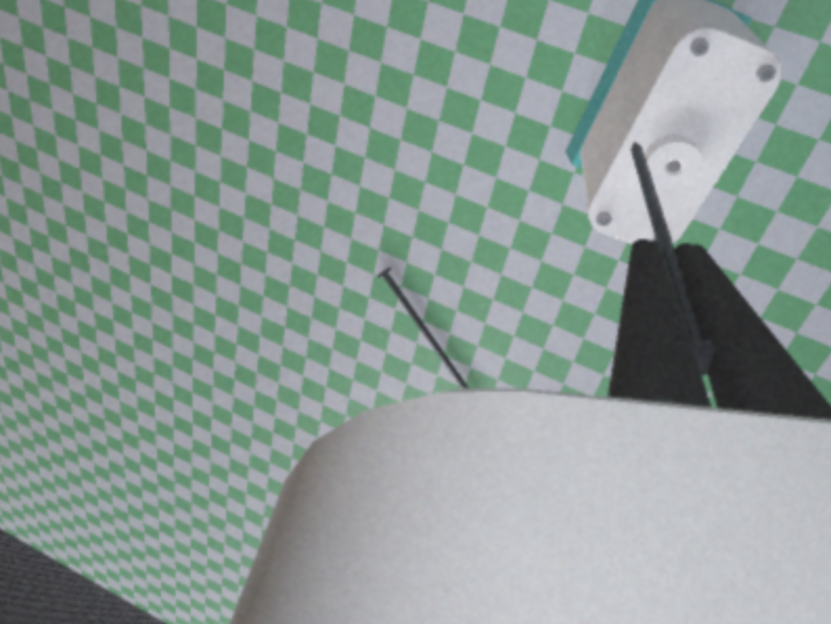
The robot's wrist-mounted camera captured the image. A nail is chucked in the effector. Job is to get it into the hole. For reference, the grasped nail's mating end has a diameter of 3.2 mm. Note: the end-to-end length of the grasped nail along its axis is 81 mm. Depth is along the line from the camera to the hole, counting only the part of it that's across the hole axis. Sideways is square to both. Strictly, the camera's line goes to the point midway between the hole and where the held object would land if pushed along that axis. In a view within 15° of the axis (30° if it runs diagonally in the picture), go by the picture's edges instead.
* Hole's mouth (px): (674, 167)
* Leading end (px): (634, 141)
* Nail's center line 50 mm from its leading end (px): (666, 249)
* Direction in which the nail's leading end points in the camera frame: [0.07, -0.53, 0.85]
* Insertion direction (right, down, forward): [0.07, -0.53, 0.85]
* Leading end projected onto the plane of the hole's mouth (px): (633, 139)
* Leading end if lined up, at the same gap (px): (675, 169)
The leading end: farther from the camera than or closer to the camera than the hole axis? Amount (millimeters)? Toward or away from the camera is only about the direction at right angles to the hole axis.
Closer, 13 mm
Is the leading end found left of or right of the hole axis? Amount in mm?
Left, 8 mm
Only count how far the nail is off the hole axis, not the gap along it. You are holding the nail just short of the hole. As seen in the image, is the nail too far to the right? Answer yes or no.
No
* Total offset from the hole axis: 15 mm
